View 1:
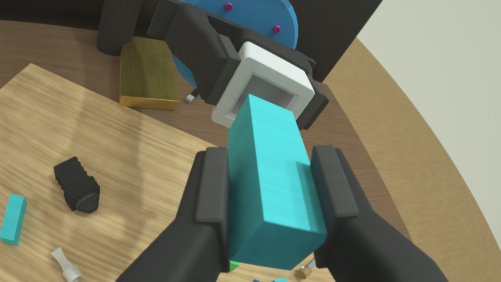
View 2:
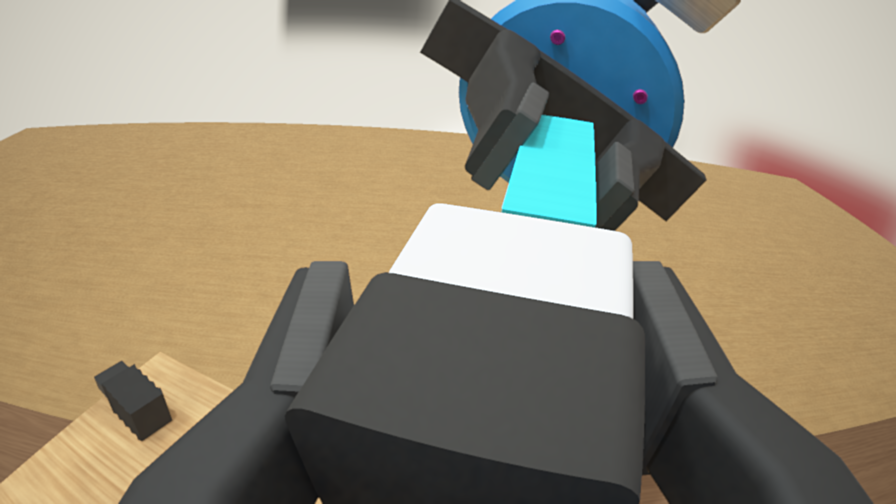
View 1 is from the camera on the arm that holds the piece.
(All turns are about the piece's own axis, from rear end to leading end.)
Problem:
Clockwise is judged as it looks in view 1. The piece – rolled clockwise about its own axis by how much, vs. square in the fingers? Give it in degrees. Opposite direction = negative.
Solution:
27
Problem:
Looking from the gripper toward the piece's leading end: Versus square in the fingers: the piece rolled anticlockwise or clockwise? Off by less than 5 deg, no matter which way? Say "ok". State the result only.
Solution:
Clockwise
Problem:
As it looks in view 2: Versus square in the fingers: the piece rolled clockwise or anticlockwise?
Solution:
Anticlockwise
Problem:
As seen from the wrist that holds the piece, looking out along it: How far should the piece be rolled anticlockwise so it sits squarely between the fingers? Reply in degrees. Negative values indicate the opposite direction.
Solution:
27
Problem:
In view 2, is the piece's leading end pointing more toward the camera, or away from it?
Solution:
Toward
